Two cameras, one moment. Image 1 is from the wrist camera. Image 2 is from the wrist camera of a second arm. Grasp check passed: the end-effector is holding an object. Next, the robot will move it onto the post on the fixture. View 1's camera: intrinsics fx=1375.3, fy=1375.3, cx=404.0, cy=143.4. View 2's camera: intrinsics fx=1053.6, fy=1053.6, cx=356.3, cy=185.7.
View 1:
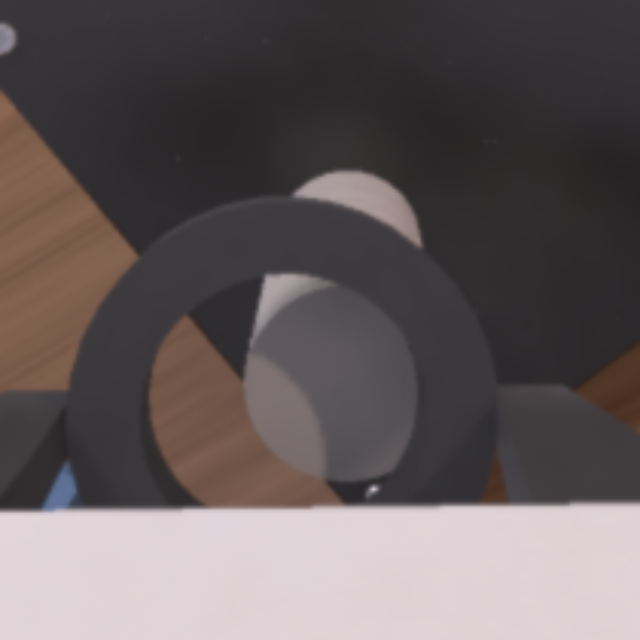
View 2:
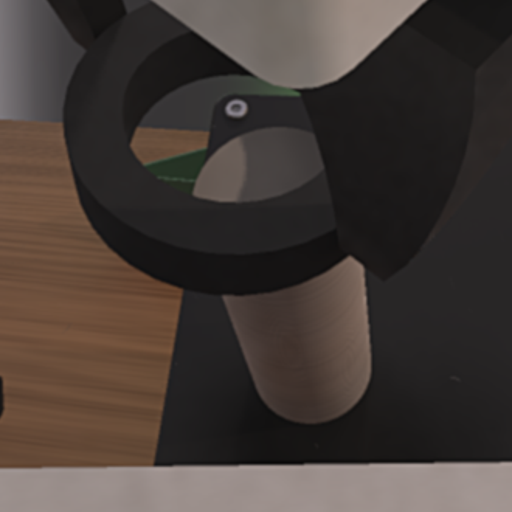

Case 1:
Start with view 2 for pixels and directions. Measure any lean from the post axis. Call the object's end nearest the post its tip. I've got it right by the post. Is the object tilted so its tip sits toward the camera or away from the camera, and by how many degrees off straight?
Tip toward the camera, 2°
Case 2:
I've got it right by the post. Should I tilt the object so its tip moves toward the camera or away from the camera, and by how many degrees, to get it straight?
Tip away from the camera, 2°
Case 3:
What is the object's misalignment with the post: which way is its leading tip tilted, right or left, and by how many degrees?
Left, 9 degrees
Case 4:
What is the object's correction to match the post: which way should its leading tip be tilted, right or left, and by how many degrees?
Right, 9 degrees
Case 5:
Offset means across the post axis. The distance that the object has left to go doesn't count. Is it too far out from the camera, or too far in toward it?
Too far out from the camera, 5.5 mm.
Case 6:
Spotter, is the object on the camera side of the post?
No
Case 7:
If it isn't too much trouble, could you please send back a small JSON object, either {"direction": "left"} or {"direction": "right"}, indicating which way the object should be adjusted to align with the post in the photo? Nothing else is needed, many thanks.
{"direction": "right"}
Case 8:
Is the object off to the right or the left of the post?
It's off to the left.
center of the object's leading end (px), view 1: [284, 396]
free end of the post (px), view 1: [347, 384]
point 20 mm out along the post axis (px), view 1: [347, 456]
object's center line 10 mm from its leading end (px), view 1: [285, 416]
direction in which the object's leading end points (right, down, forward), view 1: [-0.09, -0.02, 1.00]
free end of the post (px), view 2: [274, 196]
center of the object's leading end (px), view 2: [236, 156]
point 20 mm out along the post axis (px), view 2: [256, 114]
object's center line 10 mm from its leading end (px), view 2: [236, 110]
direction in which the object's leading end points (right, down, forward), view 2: [-0.10, 0.56, 0.82]
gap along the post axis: 3.4 mm
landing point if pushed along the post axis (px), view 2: [239, 169]
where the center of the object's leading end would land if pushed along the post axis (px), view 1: [286, 385]
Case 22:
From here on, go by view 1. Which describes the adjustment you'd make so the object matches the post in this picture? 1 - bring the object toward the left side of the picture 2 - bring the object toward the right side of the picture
2
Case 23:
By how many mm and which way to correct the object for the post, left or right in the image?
6.6 mm right
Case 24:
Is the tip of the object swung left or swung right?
It's swung left.
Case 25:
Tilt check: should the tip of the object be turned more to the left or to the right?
right
